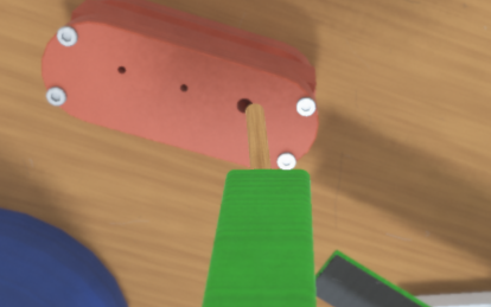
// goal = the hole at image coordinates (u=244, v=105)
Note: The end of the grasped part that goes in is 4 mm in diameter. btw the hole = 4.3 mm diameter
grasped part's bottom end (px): (254, 111)
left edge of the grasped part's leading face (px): (245, 110)
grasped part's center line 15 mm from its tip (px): (258, 150)
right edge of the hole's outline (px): (253, 107)
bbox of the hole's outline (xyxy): [236, 98, 253, 113]
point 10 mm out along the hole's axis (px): (242, 121)
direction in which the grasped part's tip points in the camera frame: [-0.10, -0.54, 0.84]
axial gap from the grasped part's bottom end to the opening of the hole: 24 mm
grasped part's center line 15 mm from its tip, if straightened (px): (250, 141)
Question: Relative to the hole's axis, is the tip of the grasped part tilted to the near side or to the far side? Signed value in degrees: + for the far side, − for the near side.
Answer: -7
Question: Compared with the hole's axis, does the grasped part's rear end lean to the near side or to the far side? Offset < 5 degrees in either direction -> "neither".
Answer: far side
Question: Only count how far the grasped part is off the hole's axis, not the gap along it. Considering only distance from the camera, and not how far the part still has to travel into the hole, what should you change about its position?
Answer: Move it farther from the camera
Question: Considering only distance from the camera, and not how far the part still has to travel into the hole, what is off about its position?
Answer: It is too close to the camera
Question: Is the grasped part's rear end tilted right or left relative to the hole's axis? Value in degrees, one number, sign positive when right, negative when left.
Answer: 7
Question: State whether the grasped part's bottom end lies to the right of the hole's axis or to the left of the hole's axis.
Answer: right
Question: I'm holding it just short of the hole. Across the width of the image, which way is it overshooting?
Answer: To the right.
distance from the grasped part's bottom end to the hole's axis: 10 mm
